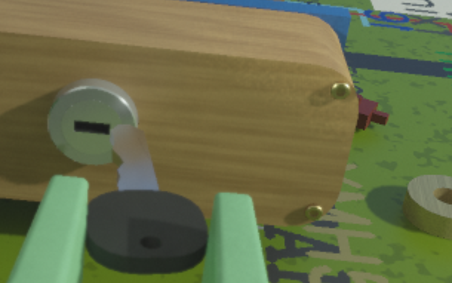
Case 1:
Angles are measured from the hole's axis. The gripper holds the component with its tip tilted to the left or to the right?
The tip is tilted to the left.
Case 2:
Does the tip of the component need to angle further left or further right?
Further right
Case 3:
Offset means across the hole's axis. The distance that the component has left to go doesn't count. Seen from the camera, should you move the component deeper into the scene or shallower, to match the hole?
Deeper
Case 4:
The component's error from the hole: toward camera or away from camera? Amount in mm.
Toward camera, 3.4 mm.
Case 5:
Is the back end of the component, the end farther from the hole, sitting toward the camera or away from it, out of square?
Toward the camera
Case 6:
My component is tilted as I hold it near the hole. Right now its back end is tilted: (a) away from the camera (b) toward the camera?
b
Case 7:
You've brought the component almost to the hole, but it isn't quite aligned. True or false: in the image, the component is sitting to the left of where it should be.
False
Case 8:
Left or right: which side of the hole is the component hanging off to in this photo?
right
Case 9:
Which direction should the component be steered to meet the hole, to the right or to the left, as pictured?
It should be steered to the left.
